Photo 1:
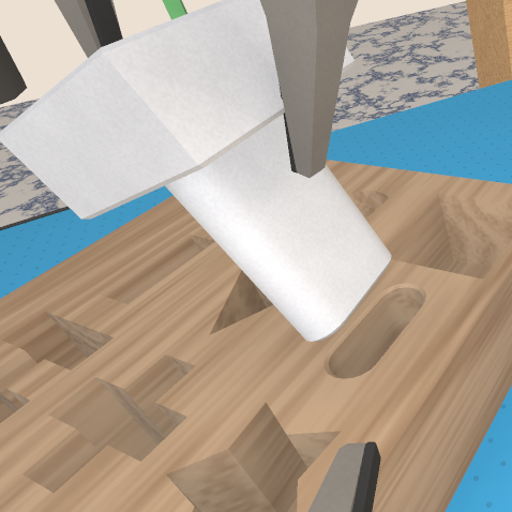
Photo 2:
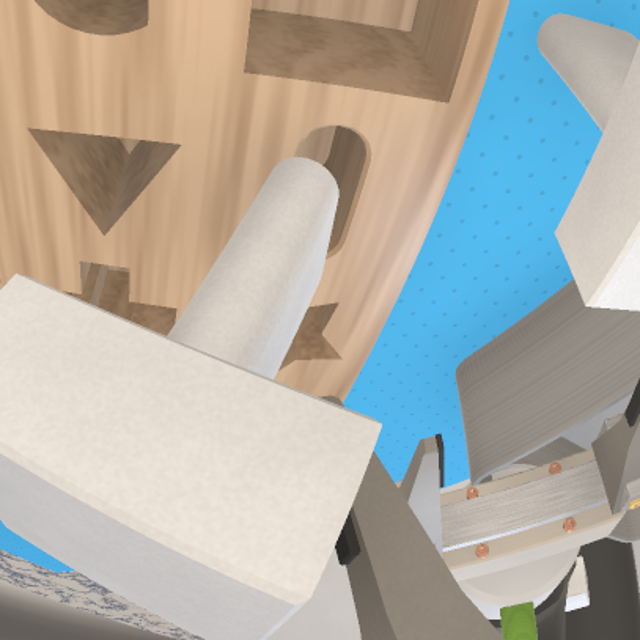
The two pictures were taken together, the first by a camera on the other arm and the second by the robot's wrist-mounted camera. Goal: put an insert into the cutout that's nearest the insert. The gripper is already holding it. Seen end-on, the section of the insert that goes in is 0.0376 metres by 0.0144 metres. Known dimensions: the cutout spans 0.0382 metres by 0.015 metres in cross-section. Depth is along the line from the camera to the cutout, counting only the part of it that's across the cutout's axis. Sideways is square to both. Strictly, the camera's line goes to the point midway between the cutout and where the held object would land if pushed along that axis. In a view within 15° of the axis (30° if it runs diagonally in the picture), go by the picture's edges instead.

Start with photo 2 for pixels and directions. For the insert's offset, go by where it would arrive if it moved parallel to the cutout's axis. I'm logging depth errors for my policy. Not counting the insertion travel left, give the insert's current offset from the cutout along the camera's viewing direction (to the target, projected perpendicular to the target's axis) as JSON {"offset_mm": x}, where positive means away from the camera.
{"offset_mm": -1.9}
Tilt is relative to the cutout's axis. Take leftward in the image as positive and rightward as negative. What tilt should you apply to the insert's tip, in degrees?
20°
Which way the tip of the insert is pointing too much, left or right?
It points too much to the right.
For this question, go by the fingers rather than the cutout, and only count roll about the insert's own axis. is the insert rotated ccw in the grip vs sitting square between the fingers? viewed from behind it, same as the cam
yes
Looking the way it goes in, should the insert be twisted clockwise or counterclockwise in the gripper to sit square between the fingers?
It should be twisted clockwise in the gripper.
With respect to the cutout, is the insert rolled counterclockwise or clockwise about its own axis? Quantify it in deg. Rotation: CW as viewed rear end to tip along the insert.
4° counterclockwise
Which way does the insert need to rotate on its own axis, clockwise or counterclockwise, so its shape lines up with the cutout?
clockwise
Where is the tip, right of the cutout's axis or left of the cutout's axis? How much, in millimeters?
5.5 mm left
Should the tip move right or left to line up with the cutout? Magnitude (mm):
5.5 mm right
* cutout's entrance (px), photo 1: (377, 326)
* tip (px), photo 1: (353, 296)
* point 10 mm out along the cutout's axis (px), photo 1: (368, 302)
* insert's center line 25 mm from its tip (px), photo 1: (299, 229)
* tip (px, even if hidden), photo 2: (299, 226)
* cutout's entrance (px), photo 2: (322, 199)
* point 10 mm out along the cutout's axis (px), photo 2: (325, 229)
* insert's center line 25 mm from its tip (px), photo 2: (255, 311)
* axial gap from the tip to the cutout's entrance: 10.6 mm
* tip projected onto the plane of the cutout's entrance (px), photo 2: (297, 195)
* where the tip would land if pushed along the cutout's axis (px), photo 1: (363, 321)
